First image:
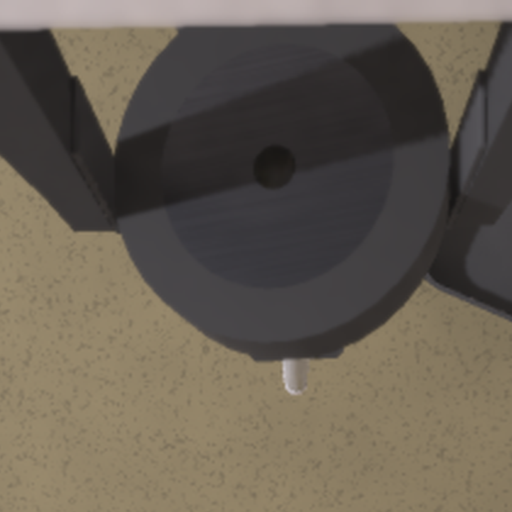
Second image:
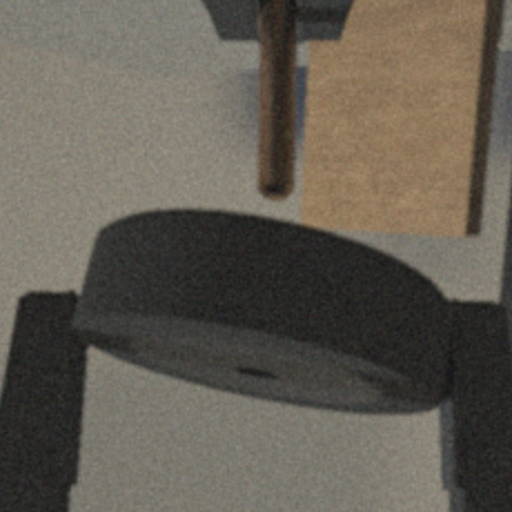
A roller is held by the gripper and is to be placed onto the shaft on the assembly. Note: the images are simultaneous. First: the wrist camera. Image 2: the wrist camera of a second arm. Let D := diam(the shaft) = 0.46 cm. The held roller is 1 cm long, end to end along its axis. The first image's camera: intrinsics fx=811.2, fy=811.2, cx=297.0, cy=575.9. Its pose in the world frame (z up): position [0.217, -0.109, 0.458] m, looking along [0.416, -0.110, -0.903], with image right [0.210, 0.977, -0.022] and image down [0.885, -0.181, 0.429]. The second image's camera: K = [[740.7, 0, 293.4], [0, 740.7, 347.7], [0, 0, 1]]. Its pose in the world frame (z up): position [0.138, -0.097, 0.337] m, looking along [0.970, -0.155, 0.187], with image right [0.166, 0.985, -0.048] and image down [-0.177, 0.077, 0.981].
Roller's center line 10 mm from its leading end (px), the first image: (274, 168)
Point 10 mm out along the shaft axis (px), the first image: (292, 256)
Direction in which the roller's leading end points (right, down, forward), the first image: [0.19, -0.05, 0.98]
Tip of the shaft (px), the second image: (275, 198)
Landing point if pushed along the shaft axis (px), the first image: (292, 229)
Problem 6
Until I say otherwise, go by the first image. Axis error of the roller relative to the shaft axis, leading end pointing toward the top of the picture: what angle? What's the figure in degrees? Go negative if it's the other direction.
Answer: -5
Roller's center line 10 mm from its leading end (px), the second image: (256, 370)
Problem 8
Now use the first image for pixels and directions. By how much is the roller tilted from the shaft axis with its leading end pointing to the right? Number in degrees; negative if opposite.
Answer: 11
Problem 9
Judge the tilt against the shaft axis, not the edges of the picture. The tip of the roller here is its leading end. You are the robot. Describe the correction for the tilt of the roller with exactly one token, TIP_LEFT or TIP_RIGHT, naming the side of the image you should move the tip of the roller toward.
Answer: TIP_LEFT
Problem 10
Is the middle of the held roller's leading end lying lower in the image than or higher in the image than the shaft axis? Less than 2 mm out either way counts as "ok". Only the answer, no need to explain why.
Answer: Higher
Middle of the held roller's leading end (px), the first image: (292, 204)
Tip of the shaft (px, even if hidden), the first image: (293, 274)
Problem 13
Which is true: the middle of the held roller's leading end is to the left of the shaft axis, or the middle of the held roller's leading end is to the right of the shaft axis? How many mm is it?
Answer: Left, 0.1 mm
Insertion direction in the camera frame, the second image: [0.01, -0.99, 0.11]
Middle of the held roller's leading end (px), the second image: (274, 283)
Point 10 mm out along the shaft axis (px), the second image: (274, 280)
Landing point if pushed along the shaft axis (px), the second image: (276, 181)
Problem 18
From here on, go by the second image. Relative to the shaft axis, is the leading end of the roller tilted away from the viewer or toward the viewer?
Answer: Away
